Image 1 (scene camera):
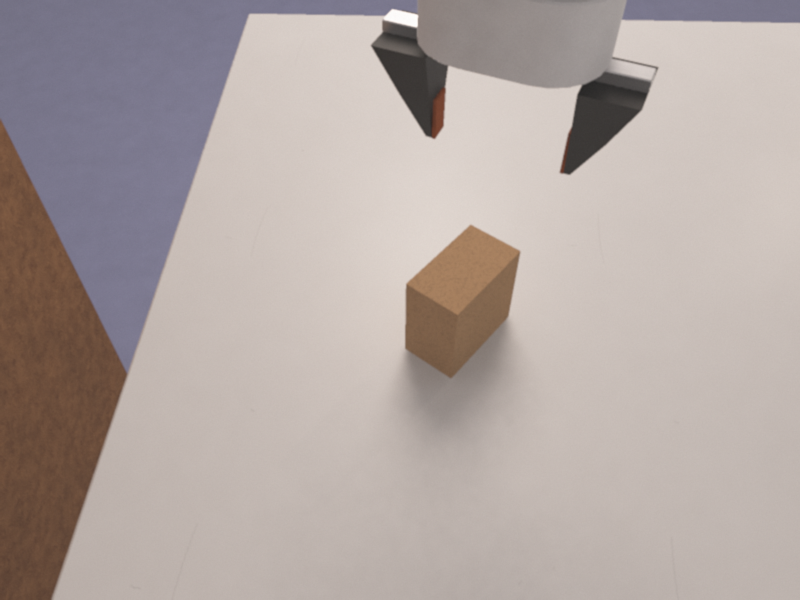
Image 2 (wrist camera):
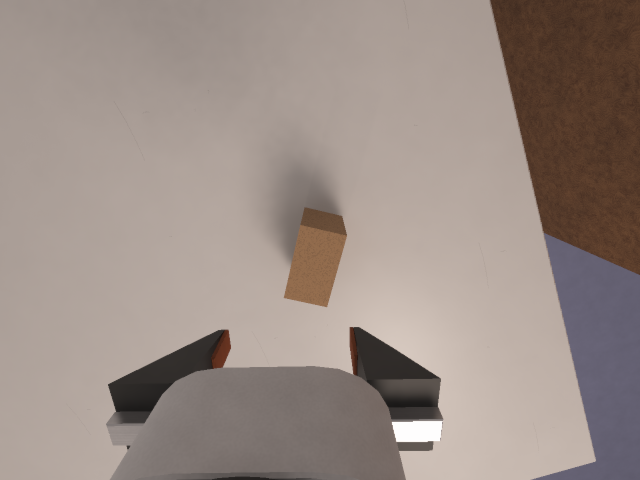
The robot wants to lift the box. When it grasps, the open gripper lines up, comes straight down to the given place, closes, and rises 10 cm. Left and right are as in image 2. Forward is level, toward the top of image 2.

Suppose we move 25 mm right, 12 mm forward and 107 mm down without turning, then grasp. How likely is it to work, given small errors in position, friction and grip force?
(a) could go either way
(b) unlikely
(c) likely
a
